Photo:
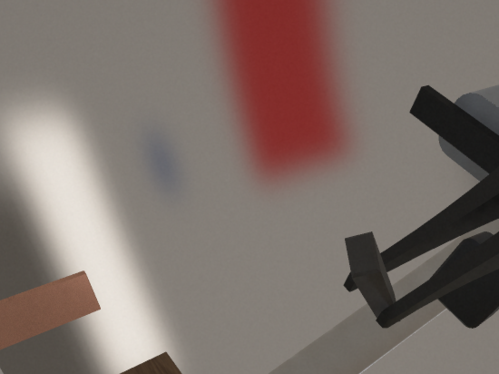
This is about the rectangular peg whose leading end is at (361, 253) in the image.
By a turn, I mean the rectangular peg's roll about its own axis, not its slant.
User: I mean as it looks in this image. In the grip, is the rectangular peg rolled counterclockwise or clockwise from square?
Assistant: Clockwise

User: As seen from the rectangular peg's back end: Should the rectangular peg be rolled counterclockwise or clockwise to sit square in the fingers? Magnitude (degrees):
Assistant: Clockwise, 31 degrees

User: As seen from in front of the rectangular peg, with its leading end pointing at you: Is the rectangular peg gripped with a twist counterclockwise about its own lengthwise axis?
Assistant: No

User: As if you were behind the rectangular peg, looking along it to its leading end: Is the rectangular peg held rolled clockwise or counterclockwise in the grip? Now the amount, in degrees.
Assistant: Counterclockwise, 31 degrees
